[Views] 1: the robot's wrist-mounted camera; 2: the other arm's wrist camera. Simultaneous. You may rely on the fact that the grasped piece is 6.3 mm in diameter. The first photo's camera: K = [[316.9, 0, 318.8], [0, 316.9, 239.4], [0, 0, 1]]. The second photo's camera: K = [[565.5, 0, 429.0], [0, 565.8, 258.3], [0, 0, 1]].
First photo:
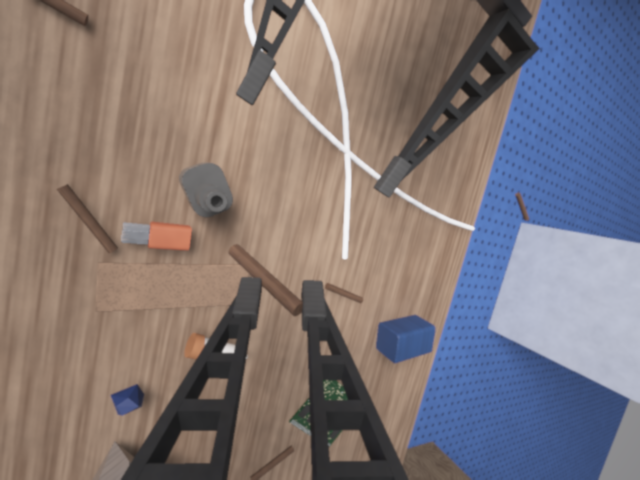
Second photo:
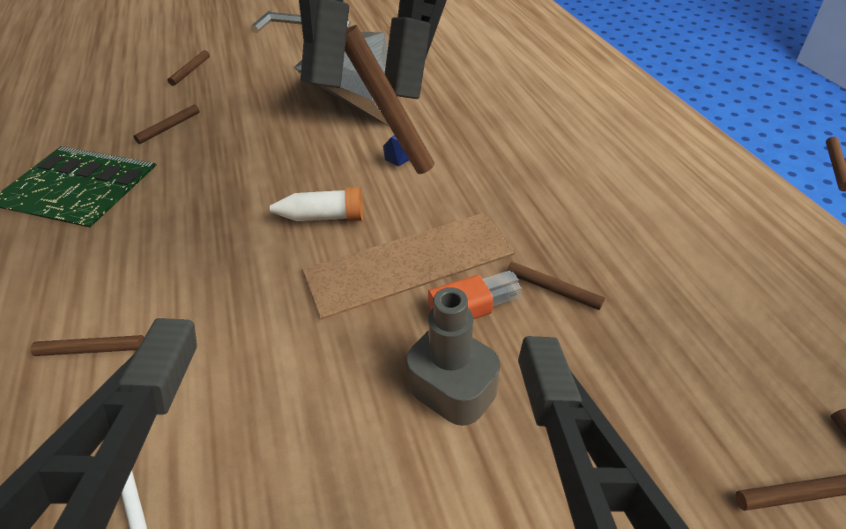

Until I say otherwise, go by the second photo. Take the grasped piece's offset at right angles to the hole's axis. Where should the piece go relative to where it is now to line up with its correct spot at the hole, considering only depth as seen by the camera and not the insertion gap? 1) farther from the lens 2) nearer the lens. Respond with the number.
2
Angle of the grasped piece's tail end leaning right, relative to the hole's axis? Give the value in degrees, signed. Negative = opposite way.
-25
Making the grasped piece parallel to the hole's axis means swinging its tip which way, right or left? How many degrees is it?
Left, 25°
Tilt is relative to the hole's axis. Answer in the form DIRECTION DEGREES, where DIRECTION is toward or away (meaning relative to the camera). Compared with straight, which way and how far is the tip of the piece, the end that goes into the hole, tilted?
toward 7
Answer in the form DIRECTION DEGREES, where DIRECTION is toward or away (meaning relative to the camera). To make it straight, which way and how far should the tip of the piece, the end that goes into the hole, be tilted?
away 7
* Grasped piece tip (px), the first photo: [234, 250]
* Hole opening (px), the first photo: [217, 201]
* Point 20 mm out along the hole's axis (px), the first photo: [225, 206]
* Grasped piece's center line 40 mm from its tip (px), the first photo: [290, 301]
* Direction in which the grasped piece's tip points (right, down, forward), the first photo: [-0.69, -0.49, 0.54]
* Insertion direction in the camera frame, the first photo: [-0.48, -0.23, 0.85]
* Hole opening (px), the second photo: [450, 299]
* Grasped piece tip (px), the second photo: [425, 167]
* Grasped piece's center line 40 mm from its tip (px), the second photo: [357, 49]
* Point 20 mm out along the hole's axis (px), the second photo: [450, 258]
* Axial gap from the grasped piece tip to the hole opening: 45 mm
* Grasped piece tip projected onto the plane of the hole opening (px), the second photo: [429, 268]
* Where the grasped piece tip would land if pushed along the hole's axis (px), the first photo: [215, 230]
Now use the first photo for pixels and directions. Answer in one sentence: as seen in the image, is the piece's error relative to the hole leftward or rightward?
Its error is leftward.
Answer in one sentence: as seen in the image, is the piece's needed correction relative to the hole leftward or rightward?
Its needed correction is rightward.
